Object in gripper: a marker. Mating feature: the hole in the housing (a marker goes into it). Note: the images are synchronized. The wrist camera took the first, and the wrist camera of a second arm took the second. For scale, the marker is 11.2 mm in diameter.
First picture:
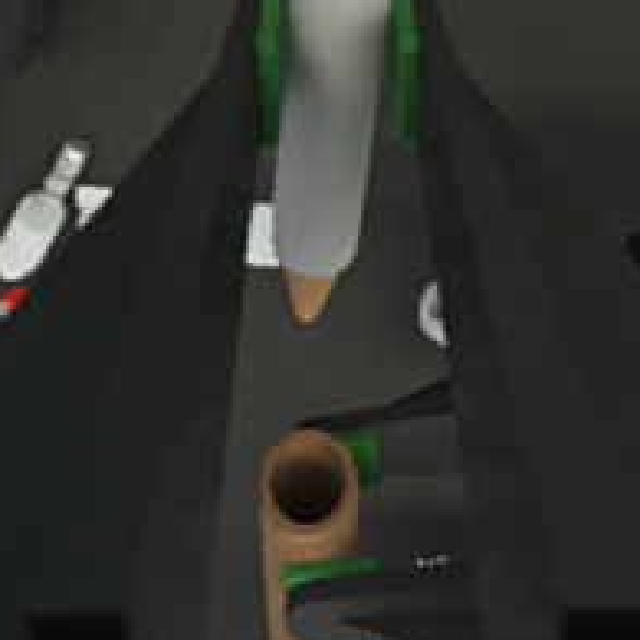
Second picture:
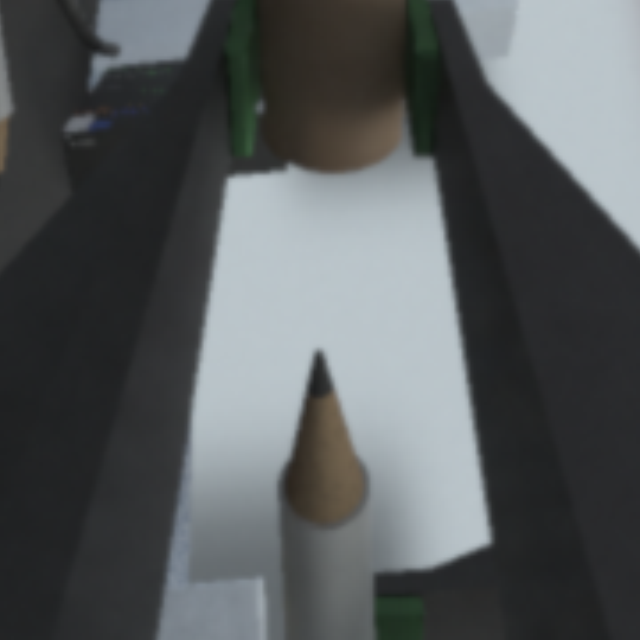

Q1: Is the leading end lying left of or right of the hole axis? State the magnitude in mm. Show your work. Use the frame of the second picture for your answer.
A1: Leading end at [318, 352], hole at [331, 131]
Gap along the axis ≈ 29.7 mm
Pushed straight in, it lands at [317, 131]
Its miss has a component of 13.8 px left
Scale that way ≈ 9.3 px/mm
Offset = 13.8 / 9.3 = 1.5 mm
Answer: 1.5 mm left
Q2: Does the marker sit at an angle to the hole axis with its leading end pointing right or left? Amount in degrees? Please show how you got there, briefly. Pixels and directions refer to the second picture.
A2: Leading end at [318, 352]
30 mm back along its center line: [327, 567]
If it were straight, that would be at [319, 541]
The difference has a component of 7.4 px right
At about 7.97 px/mm, that's 7.4 / 7.97 = 0.9 mm
Its rear end leans asin(0.9 / 30) = 2° that way, so its leading end points left
Answer: 2 degrees left
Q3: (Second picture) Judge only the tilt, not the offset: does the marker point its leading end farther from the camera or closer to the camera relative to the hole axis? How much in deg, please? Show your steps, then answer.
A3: Leading end at [318, 352]
30 mm back along its center line: [327, 567]
If it were straight, that would be at [319, 541]
The difference has a component of 27.4 px closer to the camera
At about 8.93 px/mm, that's 27.4 / 8.93 = 3.1 mm
Its rear end leans asin(3.1 / 30) = 6° that way, so its leading end points farther from the camera
Answer: 6 degrees farther
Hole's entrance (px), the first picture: [308, 479]
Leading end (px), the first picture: [303, 331]
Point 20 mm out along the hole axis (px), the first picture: [304, 389]
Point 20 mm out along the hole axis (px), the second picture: [331, 284]
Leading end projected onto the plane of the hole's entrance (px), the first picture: [308, 468]
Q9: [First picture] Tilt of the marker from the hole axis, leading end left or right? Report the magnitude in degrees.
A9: 6 degrees left
